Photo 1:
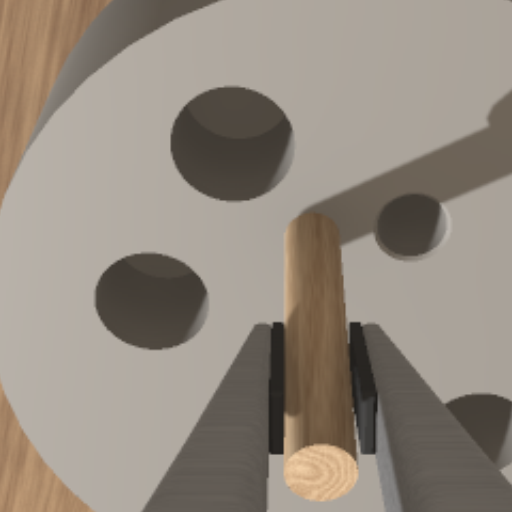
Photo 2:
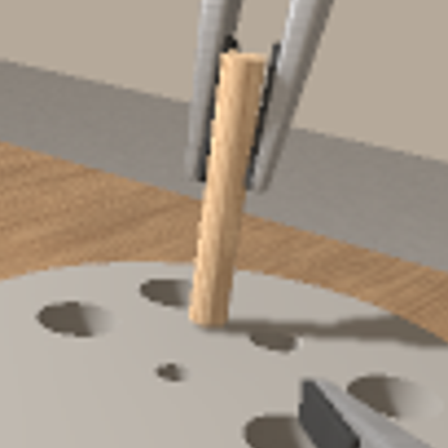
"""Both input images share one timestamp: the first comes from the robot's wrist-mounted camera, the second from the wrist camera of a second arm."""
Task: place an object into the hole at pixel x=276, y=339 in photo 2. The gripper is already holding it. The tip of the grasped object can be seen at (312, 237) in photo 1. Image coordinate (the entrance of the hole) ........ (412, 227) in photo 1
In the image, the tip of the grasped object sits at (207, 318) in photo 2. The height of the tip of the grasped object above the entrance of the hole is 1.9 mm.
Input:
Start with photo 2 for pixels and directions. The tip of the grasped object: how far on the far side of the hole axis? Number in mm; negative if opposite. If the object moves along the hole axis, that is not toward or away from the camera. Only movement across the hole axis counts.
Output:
3.1

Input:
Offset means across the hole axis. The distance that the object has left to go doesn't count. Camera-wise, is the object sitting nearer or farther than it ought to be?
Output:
farther

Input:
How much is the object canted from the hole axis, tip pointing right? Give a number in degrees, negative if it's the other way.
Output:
0
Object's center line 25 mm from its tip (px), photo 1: (314, 308)
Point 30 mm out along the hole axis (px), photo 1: (428, 313)
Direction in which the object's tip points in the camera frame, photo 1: [0.00, -0.56, 0.83]
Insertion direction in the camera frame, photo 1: [0.00, -0.56, 0.83]
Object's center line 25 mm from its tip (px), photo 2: (220, 229)
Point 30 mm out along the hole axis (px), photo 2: (295, 230)
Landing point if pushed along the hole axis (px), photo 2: (206, 324)
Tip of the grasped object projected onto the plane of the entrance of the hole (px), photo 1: (312, 232)
